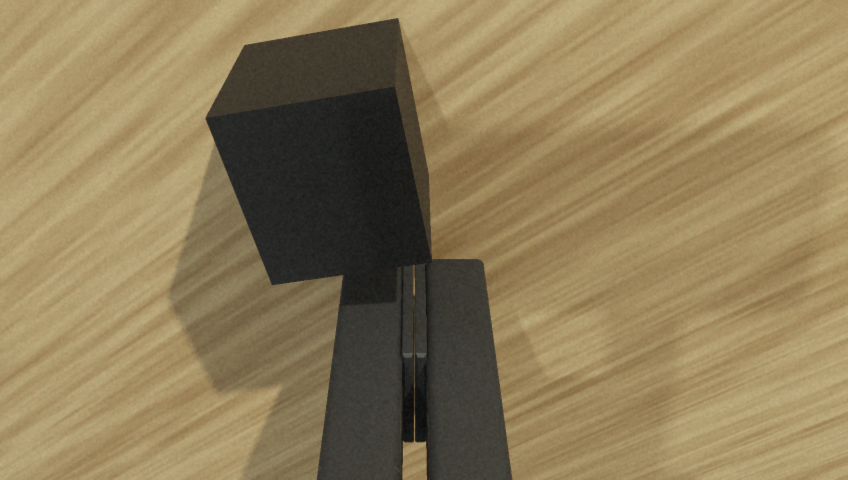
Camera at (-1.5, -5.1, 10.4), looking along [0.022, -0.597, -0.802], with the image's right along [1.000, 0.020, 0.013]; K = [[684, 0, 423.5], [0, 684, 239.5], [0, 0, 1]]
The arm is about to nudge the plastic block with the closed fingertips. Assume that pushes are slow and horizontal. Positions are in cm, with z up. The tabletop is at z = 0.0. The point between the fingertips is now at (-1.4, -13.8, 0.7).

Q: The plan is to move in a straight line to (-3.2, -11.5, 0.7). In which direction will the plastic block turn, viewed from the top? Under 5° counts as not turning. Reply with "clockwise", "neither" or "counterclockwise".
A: clockwise

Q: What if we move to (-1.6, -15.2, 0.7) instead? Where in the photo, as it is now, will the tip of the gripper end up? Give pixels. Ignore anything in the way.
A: (405, 353)
